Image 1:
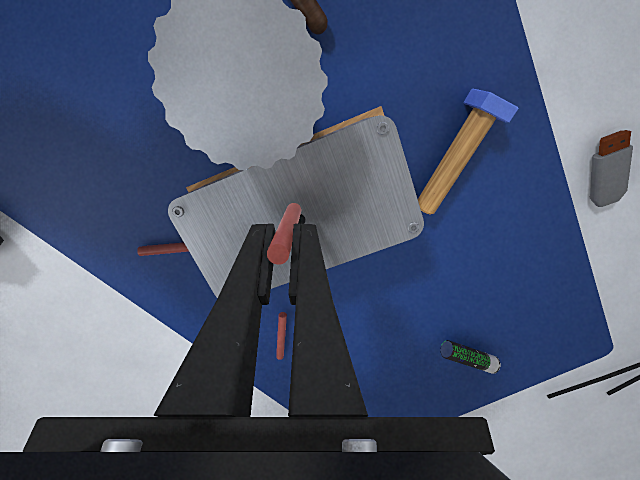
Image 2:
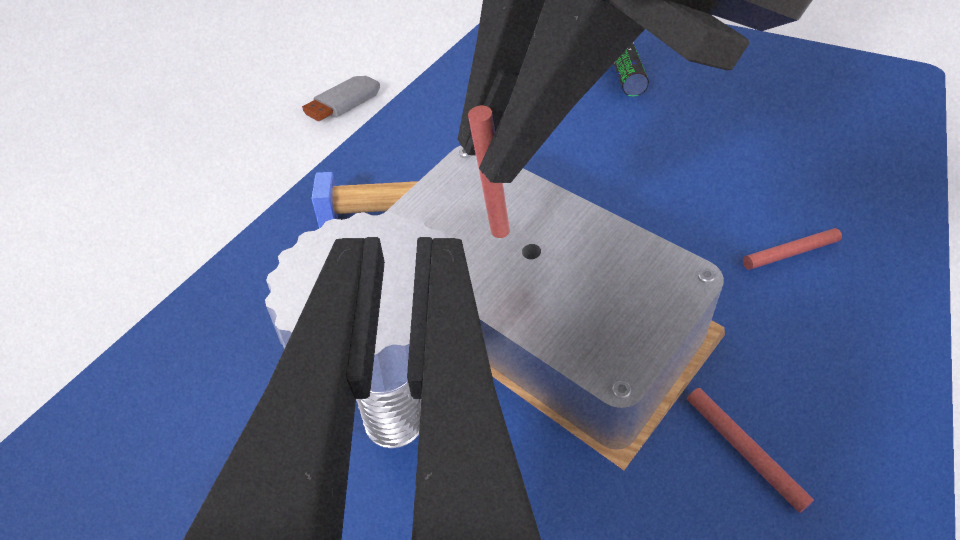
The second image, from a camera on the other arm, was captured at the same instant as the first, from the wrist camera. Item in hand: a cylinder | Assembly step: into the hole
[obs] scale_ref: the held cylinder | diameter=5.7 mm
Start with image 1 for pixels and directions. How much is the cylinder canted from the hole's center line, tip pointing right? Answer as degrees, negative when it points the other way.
0

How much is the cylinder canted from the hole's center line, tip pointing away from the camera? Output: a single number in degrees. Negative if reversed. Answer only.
0

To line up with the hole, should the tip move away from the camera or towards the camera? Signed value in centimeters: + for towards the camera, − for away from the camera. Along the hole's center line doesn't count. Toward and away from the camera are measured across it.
-0.9

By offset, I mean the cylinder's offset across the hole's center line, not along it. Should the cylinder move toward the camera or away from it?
away
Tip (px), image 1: (294,210)
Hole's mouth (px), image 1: (298,220)
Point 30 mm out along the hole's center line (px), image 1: (291,243)
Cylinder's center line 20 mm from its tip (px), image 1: (288,225)
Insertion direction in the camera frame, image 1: [0.01, -0.35, 0.94]
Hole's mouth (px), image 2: (531,251)
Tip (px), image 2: (500,230)
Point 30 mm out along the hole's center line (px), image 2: (524,188)
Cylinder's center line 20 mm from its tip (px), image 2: (492,184)
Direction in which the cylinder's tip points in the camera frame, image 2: [0.14, 0.57, 0.81]
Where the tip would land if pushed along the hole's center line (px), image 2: (506,264)
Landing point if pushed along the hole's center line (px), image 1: (297,199)
